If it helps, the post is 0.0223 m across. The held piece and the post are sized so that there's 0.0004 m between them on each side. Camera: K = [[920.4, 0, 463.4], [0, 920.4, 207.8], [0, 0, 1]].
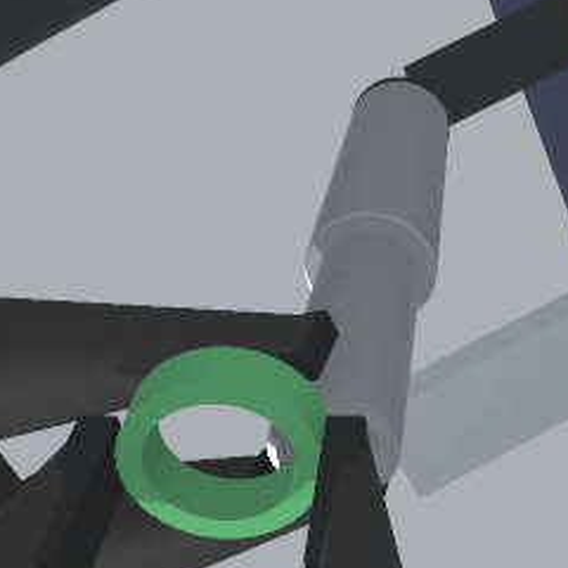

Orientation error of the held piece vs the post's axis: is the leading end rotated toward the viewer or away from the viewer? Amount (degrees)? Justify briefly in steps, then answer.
If it were straight, the held piece would be seen about 43° from end-on
It's seen about 43° from end-on
Its rear end leans 43 - 43 = 0°
Answer: 0°

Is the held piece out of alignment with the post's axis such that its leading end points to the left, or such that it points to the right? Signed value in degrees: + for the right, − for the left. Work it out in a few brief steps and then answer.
Leading end at [232, 424]
10 mm back along its center line: [218, 470]
If it were straight, that would be at [215, 470]
The difference has a component of 3.0 px to the right
At about 6.83 px/mm, that's 3.0 / 6.83 = 0.4 mm
Its rear end leans asin(0.4 / 10) = 2° that way, so its leading end points to the left
Answer: -2

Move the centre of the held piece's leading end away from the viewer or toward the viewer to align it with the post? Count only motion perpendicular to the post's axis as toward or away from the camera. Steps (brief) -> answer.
Leading end at [232, 424], post at [332, 458]
Gap along the axis ≈ 1.9 mm
Pushed straight on, it lands at [234, 416]
Its miss has a component of 17.5 px toward the viewer
Scale that way ≈ 4.67 px/mm
Offset = 17.5 / 4.67 = 3.7 mm
Answer: Away
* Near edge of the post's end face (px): [345, 416]
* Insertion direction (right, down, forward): [0.02, -0.47, 0.88]
